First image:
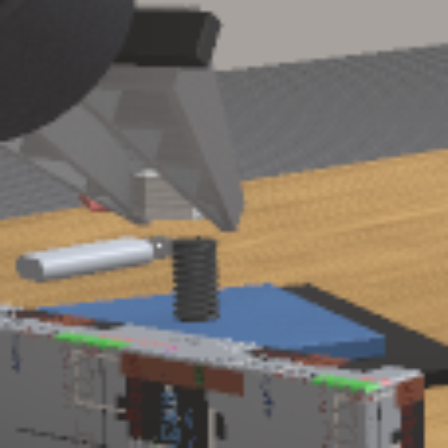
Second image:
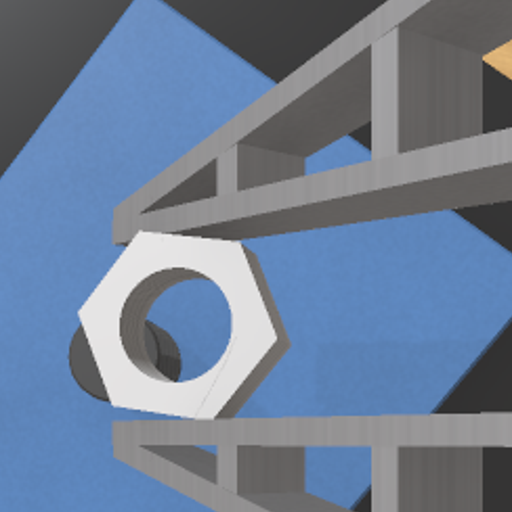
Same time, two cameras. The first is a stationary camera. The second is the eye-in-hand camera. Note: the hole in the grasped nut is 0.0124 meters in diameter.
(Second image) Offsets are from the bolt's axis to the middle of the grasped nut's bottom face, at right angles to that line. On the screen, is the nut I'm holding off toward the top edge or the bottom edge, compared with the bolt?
top
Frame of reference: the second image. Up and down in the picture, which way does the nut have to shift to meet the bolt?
Down
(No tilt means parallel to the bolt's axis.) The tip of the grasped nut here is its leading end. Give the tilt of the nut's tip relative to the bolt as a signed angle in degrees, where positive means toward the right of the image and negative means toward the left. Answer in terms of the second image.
+5°
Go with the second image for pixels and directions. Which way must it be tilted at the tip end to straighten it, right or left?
left
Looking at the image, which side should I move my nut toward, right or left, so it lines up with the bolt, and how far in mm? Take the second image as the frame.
Left, 11 mm
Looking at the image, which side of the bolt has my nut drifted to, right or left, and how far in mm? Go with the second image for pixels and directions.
Right, 11 mm
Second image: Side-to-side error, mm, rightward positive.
11 mm
